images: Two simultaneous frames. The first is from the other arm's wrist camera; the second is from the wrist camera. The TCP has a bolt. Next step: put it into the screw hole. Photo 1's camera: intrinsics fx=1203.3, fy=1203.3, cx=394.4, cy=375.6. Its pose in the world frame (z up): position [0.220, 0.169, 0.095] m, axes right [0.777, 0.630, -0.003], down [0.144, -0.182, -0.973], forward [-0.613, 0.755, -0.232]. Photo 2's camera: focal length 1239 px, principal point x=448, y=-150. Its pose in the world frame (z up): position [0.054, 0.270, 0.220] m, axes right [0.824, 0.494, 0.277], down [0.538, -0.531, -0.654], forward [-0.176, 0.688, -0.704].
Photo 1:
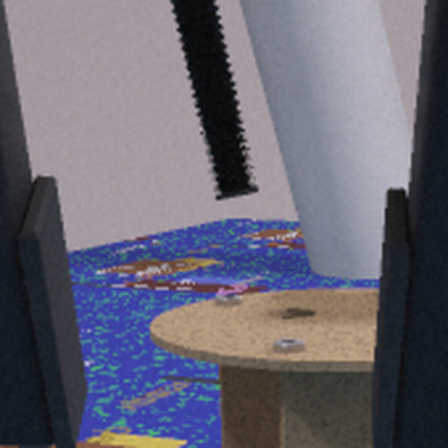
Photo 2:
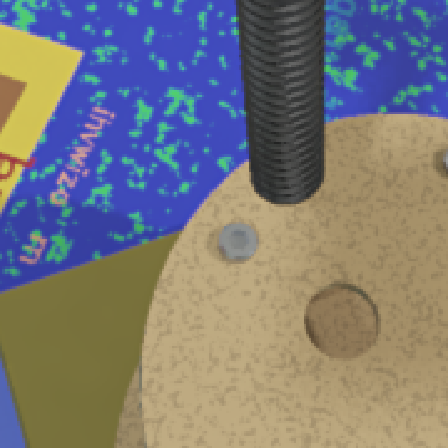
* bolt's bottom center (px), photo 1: x=237, y=196
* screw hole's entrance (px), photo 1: x=290, y=313
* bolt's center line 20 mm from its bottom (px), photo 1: x=216, y=102
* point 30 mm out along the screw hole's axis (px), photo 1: x=287, y=168
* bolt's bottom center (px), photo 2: x=287, y=174
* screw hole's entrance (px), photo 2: x=342, y=320
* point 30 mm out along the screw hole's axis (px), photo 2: x=394, y=226
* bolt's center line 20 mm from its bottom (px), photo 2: x=284, y=83
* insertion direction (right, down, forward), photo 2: [-0.28, 0.65, 0.70]
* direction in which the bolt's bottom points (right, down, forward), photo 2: [-0.07, 0.72, 0.69]
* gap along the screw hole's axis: 24 mm
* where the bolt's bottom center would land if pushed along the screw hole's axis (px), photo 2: x=257, y=251
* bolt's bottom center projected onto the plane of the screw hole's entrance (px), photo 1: x=241, y=305

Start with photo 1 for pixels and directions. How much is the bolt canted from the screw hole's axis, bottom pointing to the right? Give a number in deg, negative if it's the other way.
+11

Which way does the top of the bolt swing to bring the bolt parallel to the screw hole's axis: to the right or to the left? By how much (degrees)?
11° right

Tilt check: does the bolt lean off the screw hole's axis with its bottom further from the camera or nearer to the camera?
nearer

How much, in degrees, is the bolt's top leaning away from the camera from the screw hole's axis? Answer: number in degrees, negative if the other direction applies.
+6

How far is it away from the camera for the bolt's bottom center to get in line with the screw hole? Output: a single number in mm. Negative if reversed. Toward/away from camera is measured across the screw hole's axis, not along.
-11

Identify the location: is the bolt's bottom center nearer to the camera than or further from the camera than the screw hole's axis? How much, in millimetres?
11 mm further
